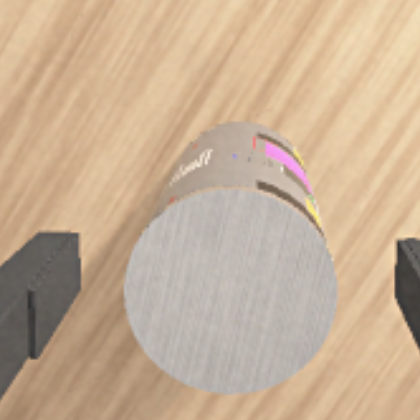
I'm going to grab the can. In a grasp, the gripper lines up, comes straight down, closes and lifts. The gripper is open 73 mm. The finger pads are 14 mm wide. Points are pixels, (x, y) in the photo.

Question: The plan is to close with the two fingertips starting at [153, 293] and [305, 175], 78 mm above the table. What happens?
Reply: It's held firmly, and lifts cleanly.
